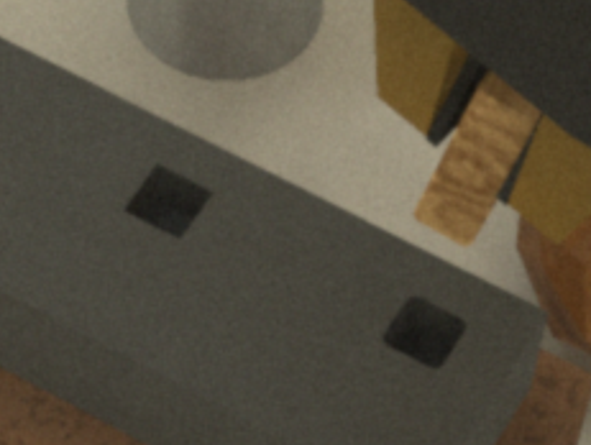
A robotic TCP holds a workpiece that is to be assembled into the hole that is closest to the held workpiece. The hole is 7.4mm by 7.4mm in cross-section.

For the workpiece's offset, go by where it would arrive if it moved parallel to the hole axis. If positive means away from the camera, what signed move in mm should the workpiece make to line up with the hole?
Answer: -8 mm

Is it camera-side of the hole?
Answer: No.

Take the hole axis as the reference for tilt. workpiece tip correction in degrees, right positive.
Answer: 9

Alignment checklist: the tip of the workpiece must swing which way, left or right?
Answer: right

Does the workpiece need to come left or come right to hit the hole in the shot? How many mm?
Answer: Left, 1 mm

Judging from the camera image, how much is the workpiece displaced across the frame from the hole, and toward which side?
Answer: 1 mm toward the right

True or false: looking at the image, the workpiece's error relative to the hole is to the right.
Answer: True

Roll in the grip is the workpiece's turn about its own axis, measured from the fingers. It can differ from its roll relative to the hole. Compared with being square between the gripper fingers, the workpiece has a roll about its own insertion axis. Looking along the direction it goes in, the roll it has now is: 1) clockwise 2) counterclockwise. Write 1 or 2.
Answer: 2

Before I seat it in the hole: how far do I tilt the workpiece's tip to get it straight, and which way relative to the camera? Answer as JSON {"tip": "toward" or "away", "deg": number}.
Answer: {"tip": "toward", "deg": 4}
